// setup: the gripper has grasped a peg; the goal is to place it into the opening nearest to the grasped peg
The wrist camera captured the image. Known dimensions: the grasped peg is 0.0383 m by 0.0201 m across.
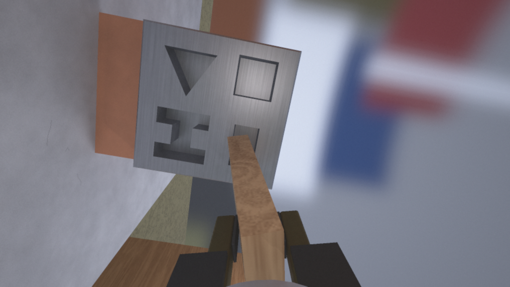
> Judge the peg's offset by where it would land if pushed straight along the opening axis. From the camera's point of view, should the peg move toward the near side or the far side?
Toward the near side.
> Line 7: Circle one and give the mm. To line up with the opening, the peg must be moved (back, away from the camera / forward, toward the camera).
Forward, toward the camera, 5.7 mm
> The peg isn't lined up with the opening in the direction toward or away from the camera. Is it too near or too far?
Too far
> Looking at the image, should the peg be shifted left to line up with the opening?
No
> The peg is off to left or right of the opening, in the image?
Left
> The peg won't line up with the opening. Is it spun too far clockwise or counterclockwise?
It's spun 15° too far counterclockwise.
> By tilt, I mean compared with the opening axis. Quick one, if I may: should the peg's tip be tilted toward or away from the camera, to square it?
Away
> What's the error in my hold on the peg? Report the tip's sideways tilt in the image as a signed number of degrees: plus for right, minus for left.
-9°
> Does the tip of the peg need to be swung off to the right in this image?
Yes.
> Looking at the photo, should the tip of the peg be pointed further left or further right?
It should be pointed further right.
